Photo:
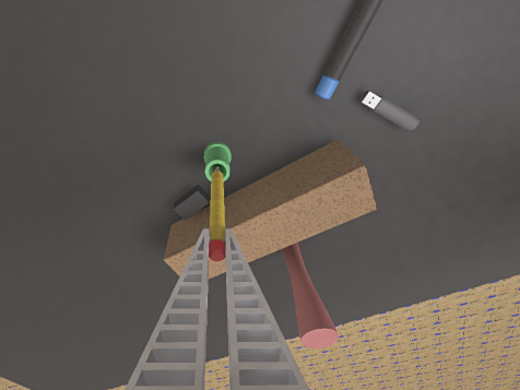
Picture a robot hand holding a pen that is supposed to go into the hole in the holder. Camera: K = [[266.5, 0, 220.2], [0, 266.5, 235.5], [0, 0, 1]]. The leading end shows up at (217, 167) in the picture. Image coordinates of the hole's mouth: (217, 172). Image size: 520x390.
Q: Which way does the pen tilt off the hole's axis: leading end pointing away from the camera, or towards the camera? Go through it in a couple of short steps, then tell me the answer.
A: If it were straight, the pen would be seen about 24° from end-on
It's seen about 27° from end-on
Its tail end leans 27 - 24 = 3° away from the camera, so its leading end points towards the camera
So: Towards
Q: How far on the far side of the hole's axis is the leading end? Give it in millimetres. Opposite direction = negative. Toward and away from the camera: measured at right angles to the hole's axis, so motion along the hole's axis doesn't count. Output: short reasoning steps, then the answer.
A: Leading end at (217, 167), hole at (217, 172)
Gap along the axis ≈ 13.5 mm
Pushed straight in, it lands at (217, 160)
Its miss has a component of 12.0 px towards the camera
Scale that way ≈ 1.22 px/mm
Offset = 12.0 / 1.22 = 9.8 mm
So: -9.8
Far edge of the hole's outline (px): (217, 180)
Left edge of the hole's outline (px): (208, 172)
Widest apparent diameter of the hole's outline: 18 px
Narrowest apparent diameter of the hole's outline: 17 px
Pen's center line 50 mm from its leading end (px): (217, 208)
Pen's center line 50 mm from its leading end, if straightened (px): (217, 203)
